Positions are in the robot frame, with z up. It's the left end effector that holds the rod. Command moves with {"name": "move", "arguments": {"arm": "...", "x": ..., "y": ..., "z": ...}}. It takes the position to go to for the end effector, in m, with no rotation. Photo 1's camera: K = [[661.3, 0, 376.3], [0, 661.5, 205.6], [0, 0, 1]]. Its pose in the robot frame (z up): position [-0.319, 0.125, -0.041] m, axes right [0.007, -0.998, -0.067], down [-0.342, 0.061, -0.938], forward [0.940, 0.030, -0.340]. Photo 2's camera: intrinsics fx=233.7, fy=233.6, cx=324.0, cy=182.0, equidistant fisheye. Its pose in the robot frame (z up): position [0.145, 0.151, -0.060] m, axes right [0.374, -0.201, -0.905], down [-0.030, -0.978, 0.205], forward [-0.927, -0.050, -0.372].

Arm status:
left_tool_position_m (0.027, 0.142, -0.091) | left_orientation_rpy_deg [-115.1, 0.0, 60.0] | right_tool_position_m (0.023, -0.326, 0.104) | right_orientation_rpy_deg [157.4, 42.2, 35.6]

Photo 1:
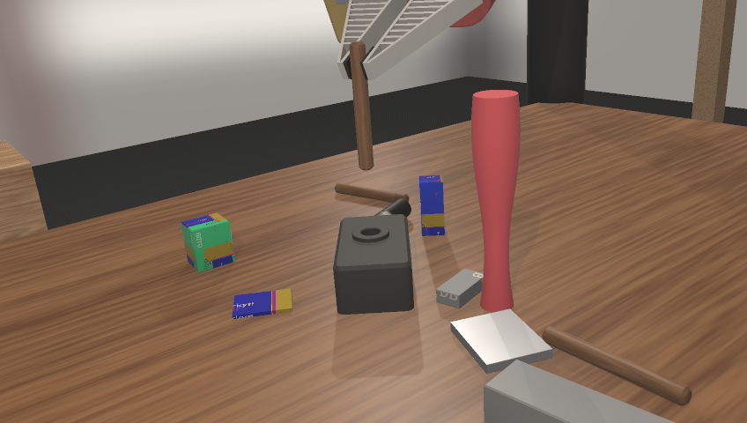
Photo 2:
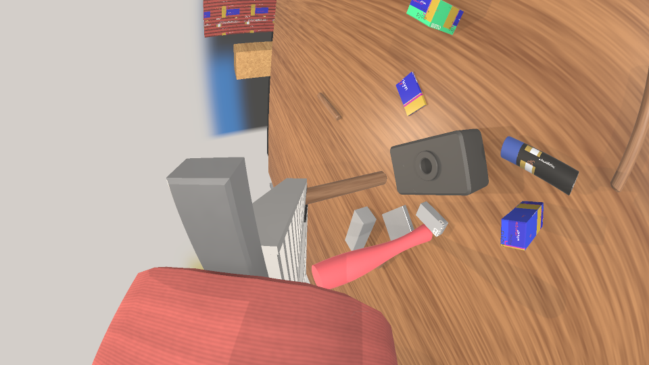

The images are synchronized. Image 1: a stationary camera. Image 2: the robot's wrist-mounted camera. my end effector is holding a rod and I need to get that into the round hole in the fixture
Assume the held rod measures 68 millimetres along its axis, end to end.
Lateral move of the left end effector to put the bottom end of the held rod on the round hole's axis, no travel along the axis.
{"name": "move", "arguments": {"arm": "left", "x": 0.028, "y": 0.143, "z": -0.091}}
